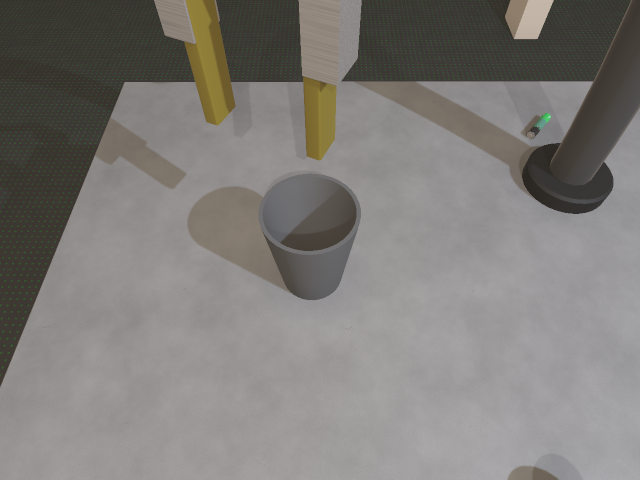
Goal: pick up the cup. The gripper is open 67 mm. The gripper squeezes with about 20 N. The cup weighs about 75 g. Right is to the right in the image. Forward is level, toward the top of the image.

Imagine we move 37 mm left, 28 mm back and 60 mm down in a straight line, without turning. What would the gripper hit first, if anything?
Nothing
